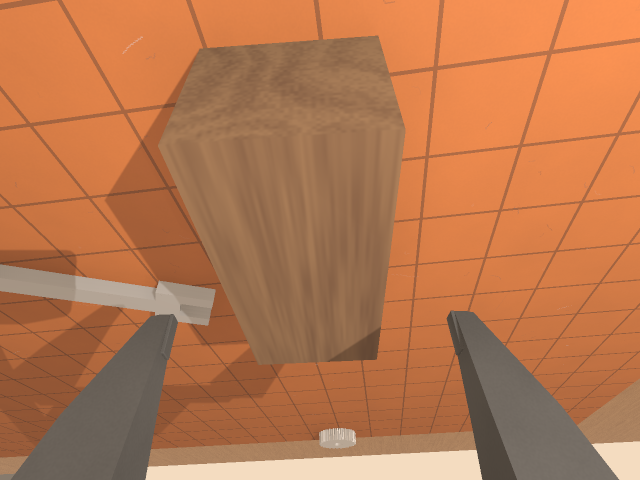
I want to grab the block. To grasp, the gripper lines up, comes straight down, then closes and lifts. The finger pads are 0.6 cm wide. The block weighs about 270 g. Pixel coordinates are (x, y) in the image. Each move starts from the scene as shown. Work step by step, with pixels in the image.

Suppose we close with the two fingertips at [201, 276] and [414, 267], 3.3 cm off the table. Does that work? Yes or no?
Way in: clear.
The fingers overlap it by 2.2 cm from their tips.
Width at the pads: 6.0 cm
Once gripped, the pads press on it head-on.
Weight: about 270 g
Center of mass: [305, 234], 1.9 cm horizontally from the middle of where it's gripped
The pads can hold that.
Answer: Yes

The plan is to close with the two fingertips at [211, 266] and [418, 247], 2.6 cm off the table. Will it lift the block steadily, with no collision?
Way in: clear.
The fingers overlap it by 2.9 cm from their tips.
Width at the pads: 6.0 cm
Once gripped, the pads press on it head-on.
Weight: about 270 g
Center of mass: [305, 234], 1.8 cm horizontally from the middle of where it's gripped
The pads can hold that.
Answer: Yes.

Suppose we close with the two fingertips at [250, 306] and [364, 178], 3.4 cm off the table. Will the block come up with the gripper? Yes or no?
Way in: a finger hits the block at [378, 225].
Answer: No
